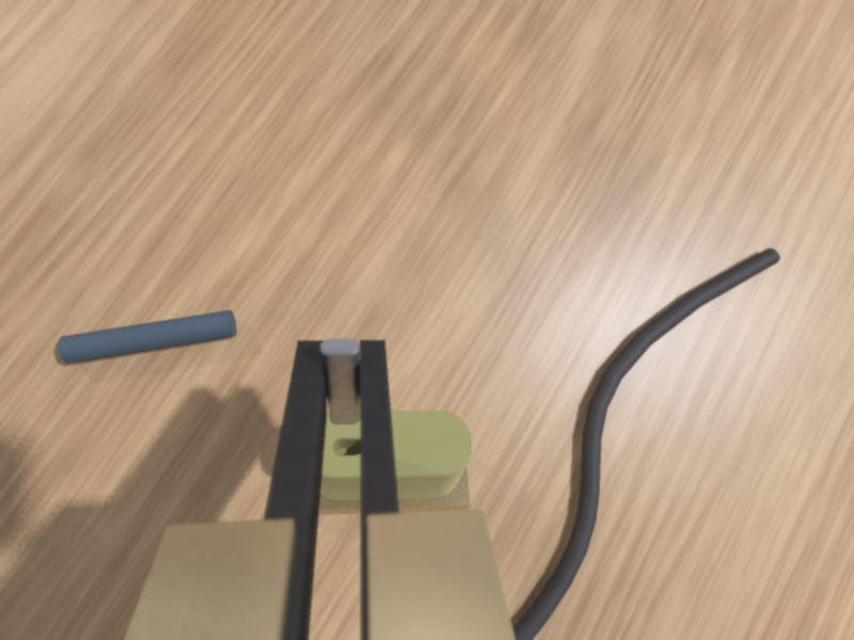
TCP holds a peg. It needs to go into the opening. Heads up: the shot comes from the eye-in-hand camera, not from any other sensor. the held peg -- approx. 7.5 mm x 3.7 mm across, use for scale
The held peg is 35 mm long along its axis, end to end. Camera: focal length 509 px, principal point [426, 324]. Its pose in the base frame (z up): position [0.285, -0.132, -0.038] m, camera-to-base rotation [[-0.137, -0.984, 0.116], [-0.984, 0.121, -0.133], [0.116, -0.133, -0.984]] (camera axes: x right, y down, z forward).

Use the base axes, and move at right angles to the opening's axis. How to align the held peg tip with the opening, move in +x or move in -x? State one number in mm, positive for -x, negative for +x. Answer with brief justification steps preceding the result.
Move right ≈ 0.3 mm, along [-0.05, -1.00, -0.04]
Move away from the camera ≈ -1.0 mm, along [0.90, -0.03, -0.43]
x: 0.3 × -0.05 + -1.0 × 0.9 = -0.9 mm
Answer: +0.9
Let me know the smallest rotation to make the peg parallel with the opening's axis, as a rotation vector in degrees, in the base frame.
[0, 0, 0]
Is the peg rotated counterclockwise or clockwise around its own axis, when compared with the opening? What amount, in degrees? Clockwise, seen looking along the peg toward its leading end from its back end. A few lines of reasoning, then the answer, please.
Across its leading end, its midline runs from [329, 418] to [360, 417]
Matched to the opening, that would run from [329, 418] to [360, 418]
So it's rolled about 1° counterclockwise
Answer: 1° counterclockwise
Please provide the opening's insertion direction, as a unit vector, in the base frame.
[-0.43, 0.06, -0.90]
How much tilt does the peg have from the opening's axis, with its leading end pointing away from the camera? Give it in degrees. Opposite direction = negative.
0
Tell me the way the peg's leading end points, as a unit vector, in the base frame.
[-0.43, 0.06, -0.90]
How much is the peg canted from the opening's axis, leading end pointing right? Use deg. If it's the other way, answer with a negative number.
0
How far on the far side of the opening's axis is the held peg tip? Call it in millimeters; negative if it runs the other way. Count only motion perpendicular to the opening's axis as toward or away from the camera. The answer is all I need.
+1.0
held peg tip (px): [345, 418]
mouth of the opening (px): [348, 446]
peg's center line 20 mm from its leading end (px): [342, 381]
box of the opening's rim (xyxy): [332, 438, 363, 454]
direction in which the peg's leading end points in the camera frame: [-0.11, 0.55, 0.83]
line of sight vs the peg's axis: 23°
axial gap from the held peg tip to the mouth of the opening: 17.5 mm
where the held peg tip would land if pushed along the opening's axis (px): [346, 443]
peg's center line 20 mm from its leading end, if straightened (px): [342, 381]
